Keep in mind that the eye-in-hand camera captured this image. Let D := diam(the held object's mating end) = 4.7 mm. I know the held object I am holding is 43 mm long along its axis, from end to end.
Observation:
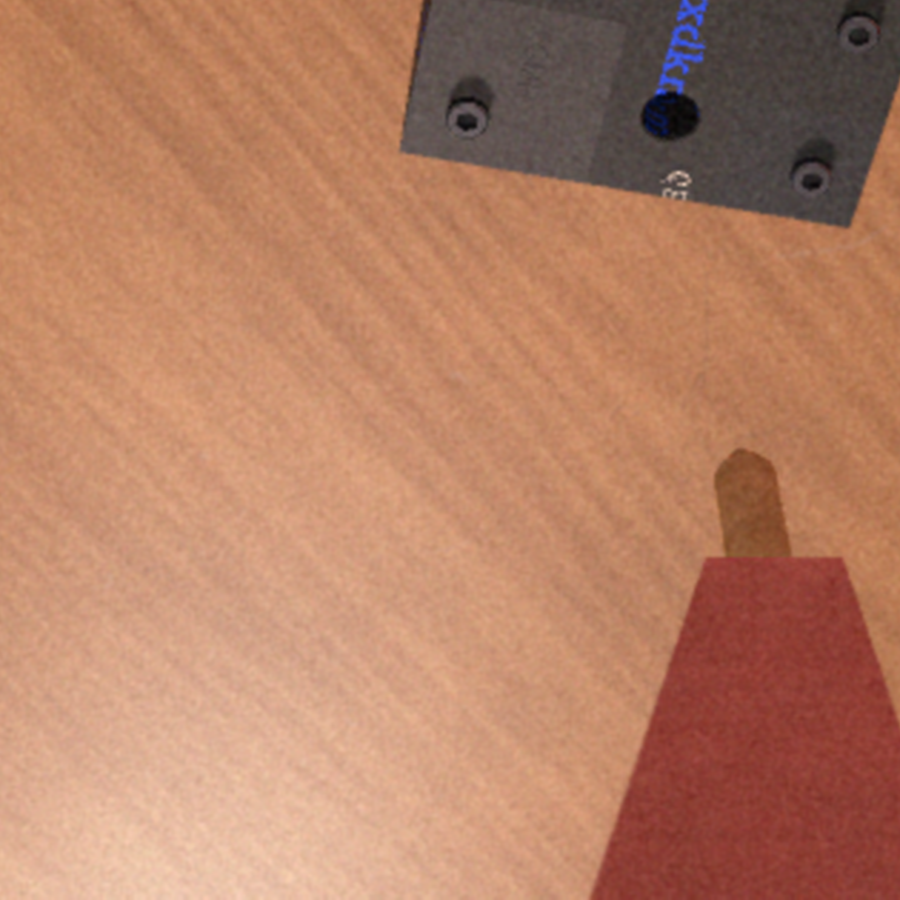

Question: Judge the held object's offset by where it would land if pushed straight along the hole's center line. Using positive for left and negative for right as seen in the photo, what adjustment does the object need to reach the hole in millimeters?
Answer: +3.8 mm
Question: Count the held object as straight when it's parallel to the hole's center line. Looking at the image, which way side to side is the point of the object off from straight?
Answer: Left
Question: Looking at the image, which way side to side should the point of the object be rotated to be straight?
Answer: Right
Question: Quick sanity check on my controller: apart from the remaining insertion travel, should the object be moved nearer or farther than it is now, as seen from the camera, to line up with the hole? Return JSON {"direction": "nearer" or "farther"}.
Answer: {"direction": "nearer"}
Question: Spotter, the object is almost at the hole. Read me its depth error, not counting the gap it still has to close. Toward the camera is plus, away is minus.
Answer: -1.1 mm
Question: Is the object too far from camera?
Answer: Yes
